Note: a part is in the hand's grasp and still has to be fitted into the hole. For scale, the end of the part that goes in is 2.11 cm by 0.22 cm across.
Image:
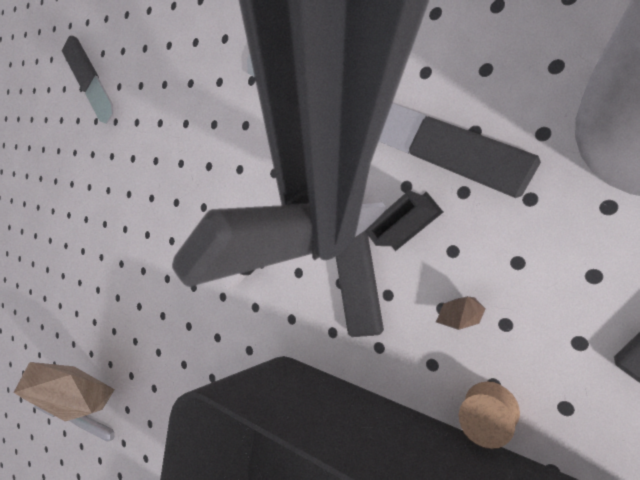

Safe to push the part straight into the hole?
Not yet. Swing the part's back end 6.8° toward the top of the picture and 2.1° to the far side, pivoting on its tip. Move the part 2 mm toward the top of the picture and 2 mm to the near side. Then push it straight in.
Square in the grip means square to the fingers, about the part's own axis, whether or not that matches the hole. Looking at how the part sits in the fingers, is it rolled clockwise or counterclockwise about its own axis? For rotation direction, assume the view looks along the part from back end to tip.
clockwise
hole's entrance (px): [391, 218]
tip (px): [373, 219]
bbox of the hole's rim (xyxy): [370, 198, 414, 238]
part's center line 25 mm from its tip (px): [350, 224]
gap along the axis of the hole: 17 mm
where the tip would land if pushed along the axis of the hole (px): [387, 222]
